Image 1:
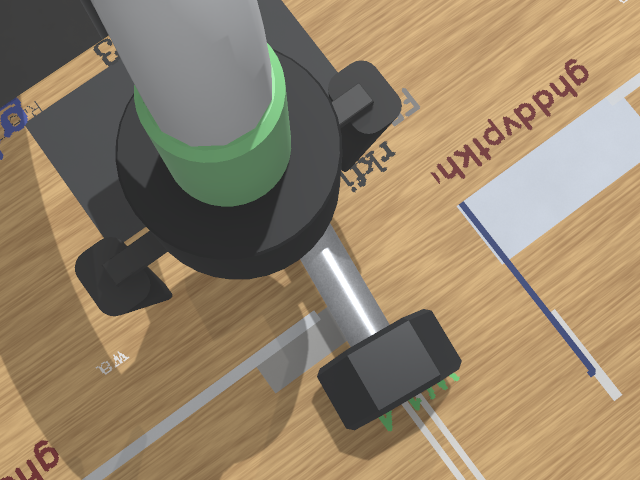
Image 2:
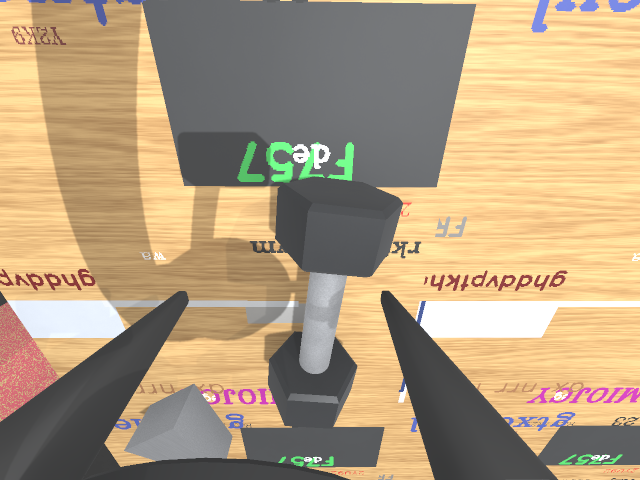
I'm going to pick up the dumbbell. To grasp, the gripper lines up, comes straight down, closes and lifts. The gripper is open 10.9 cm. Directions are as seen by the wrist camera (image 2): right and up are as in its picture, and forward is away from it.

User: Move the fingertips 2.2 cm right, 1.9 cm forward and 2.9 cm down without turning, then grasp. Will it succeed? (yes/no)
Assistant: no

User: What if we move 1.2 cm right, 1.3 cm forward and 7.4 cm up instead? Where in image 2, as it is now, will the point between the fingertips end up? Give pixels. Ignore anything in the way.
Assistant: (306, 172)

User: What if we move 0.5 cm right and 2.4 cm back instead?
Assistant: (287, 307)

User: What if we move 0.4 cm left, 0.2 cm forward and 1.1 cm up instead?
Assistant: (278, 276)

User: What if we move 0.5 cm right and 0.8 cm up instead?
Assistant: (292, 281)

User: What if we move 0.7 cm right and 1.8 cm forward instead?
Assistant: (300, 289)

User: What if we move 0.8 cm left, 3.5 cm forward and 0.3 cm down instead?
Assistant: (280, 289)

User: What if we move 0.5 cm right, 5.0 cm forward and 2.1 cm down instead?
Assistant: (299, 308)
